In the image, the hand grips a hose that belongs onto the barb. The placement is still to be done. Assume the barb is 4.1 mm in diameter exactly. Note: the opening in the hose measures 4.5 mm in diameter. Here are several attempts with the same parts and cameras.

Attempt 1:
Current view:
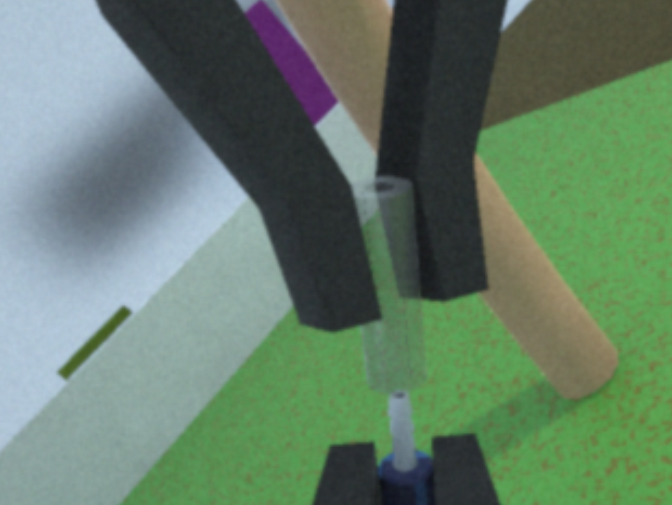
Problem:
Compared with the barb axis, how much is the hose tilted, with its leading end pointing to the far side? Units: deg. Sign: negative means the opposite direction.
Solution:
0
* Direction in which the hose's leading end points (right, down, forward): [0.06, 0.89, 0.45]

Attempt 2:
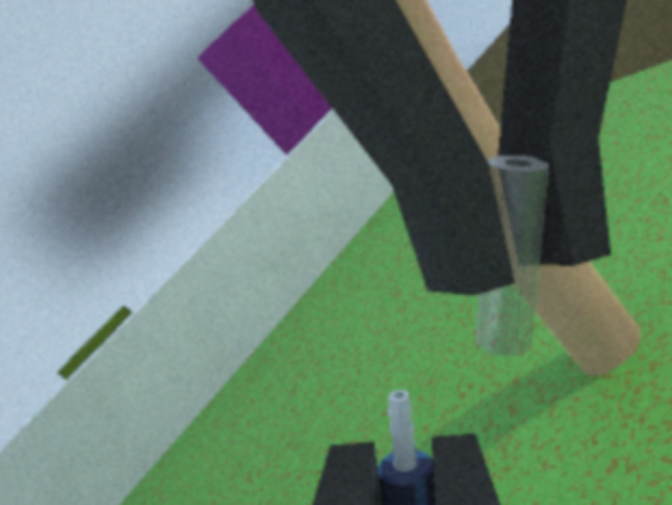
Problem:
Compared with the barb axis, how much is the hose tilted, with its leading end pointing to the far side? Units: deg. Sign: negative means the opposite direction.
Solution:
-2
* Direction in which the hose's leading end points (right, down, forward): [-0.04, 0.91, 0.41]

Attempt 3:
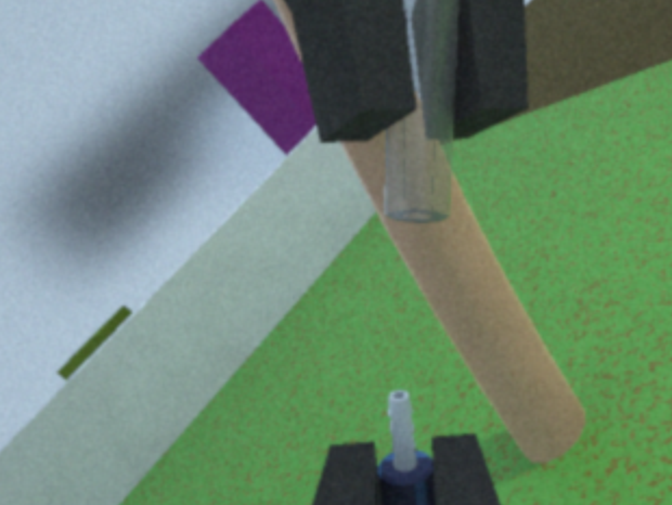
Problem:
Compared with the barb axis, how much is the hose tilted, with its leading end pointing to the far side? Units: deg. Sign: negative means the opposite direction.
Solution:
-8
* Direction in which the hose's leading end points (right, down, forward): [-0.04, 0.95, 0.32]

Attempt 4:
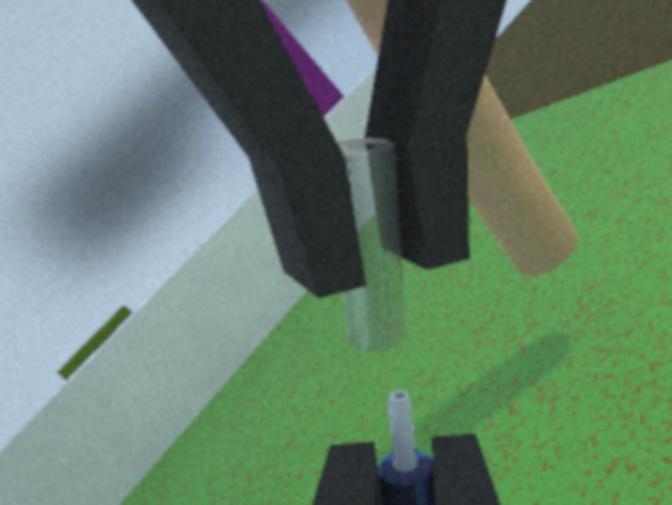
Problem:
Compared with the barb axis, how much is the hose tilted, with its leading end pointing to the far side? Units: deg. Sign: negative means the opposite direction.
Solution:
-1
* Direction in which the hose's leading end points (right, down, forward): [0.03, 0.90, 0.44]

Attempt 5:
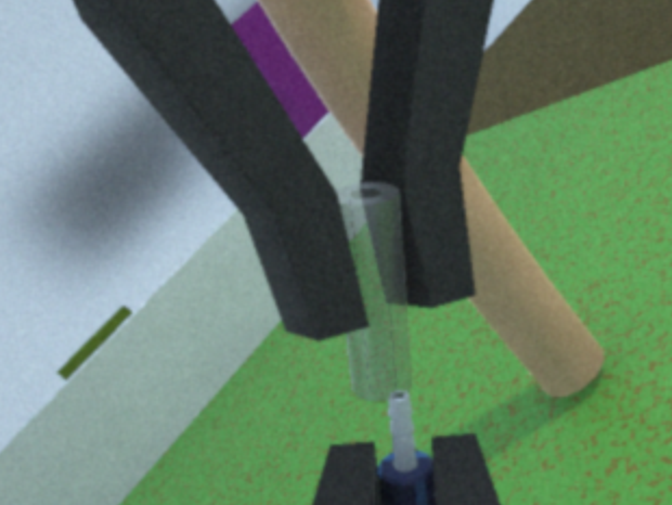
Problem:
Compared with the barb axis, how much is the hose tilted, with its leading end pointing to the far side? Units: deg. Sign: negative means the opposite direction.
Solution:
0
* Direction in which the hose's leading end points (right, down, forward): [0.04, 0.89, 0.45]

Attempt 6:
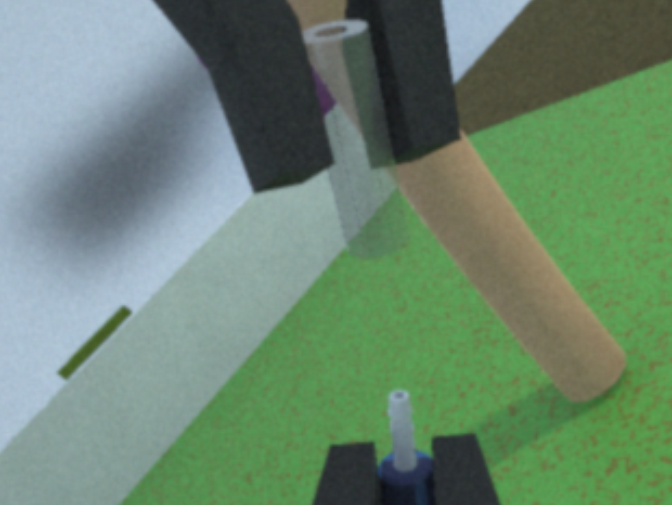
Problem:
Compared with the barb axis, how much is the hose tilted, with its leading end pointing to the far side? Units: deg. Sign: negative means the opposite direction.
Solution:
7
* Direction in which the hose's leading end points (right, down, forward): [0.15, 0.82, 0.56]

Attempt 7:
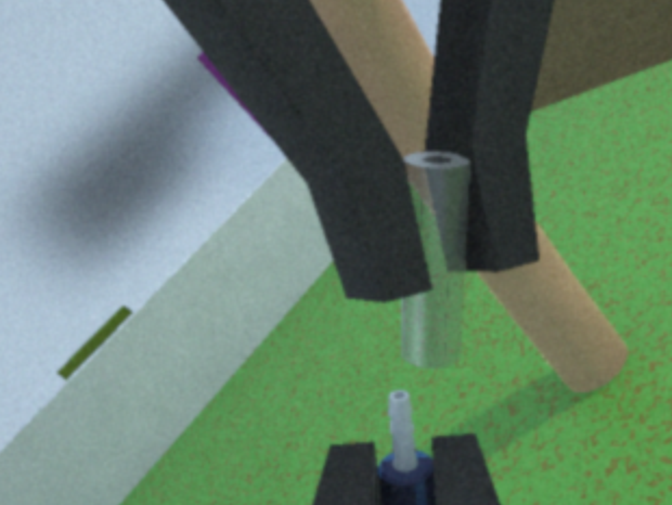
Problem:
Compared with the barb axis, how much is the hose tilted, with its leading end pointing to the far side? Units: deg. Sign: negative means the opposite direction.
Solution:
-3
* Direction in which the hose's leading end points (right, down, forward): [-0.03, 0.91, 0.40]

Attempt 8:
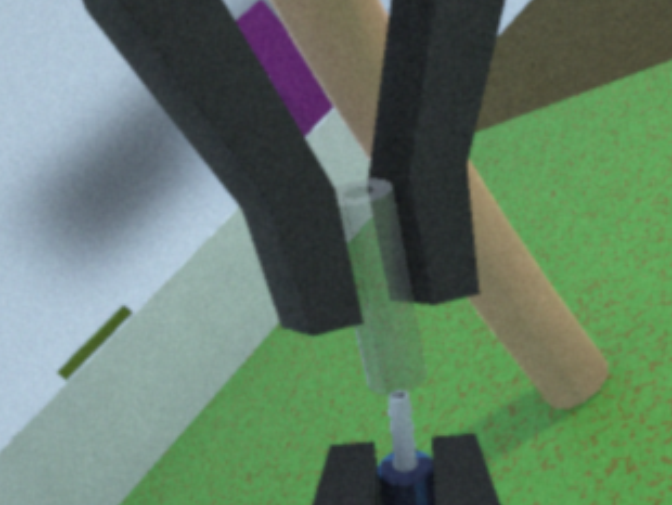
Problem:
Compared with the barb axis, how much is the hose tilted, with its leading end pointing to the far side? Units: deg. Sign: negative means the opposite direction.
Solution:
2
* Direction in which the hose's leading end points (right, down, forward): [0.15, 0.86, 0.48]
